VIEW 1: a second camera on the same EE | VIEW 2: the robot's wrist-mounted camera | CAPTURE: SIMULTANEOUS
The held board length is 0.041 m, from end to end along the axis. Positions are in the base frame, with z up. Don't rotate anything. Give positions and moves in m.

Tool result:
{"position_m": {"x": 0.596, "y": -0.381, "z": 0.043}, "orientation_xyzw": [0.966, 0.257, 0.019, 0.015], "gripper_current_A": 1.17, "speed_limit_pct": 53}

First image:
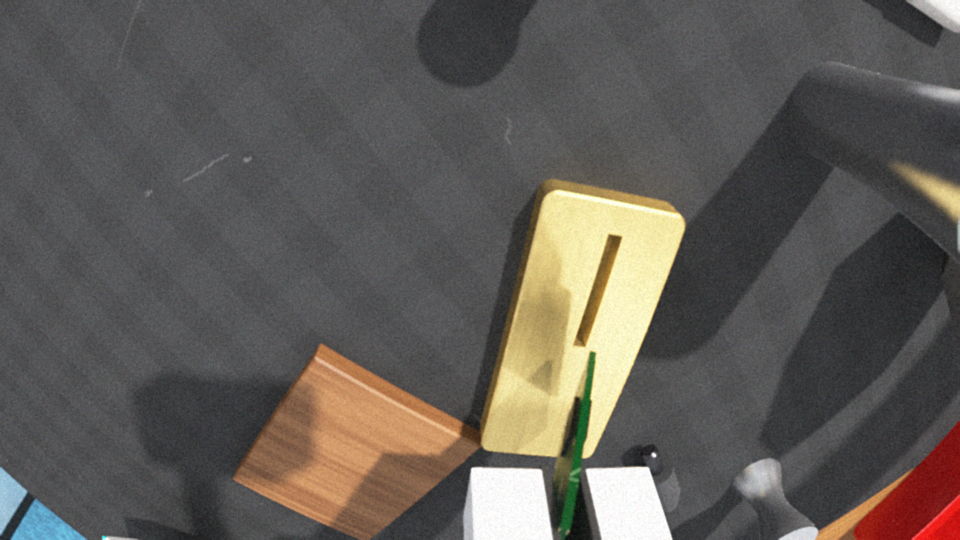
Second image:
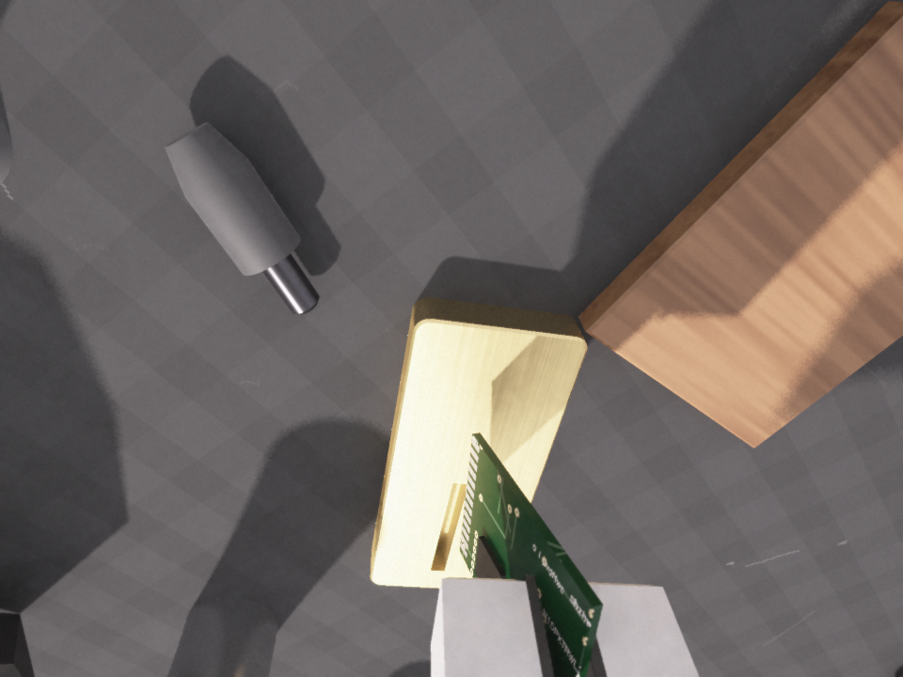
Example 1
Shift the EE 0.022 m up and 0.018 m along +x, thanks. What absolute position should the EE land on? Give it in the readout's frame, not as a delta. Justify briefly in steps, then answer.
Now at {"x": 0.596, "y": -0.381, "z": 0.043}
Move by {"x": 0.018, "y": 0.000, "z": 0.022}
x: 0.596 + 0.018 = 0.614
y: -0.381 + 0.000 = -0.381
z: 0.043 + 0.022 = 0.065
Answer: {"x": 0.614, "y": -0.381, "z": 0.065}

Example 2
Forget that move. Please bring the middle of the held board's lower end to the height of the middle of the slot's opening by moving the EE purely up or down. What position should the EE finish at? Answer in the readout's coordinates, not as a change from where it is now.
{"x": 0.596, "y": -0.381, "z": 0.034}
